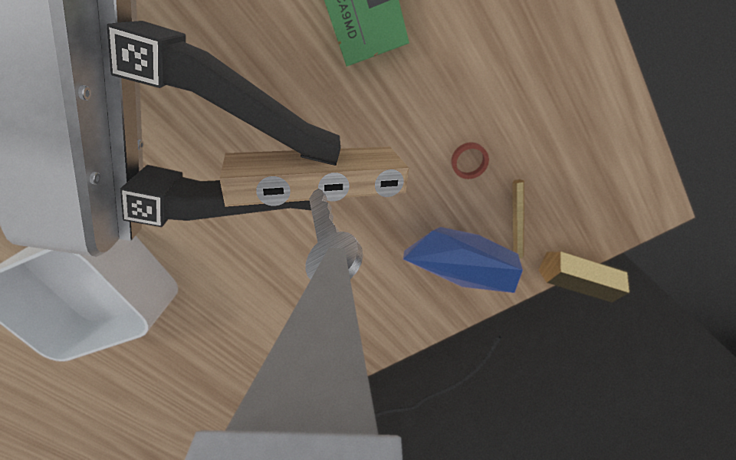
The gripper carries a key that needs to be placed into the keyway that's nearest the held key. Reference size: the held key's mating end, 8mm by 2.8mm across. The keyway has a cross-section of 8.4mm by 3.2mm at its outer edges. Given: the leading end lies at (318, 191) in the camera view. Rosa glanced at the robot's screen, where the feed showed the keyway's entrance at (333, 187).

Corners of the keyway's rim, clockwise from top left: (324, 184), (343, 183), (343, 189), (324, 191)
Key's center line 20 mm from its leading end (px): (325, 221)
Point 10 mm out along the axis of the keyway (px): (337, 197)
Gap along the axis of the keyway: 5.8 mm
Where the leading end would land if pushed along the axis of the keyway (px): (316, 185)
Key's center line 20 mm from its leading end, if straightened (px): (325, 215)

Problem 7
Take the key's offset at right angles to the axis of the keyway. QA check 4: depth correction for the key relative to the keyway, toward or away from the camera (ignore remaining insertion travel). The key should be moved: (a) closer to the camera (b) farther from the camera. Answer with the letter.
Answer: b

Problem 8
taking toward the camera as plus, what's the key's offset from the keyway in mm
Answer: +3.4 mm

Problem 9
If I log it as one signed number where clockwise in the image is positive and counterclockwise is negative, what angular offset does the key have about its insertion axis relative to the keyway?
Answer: -32°

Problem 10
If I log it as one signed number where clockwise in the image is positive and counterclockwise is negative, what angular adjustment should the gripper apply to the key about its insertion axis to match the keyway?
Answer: 32°

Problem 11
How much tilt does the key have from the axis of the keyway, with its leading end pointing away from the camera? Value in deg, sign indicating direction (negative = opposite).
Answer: -8

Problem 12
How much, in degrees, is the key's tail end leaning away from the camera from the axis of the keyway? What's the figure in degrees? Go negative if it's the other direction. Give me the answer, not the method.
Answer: 8

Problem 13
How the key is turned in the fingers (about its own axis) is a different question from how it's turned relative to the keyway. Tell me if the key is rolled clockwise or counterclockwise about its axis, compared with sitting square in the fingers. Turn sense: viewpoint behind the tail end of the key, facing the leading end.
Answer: Counterclockwise
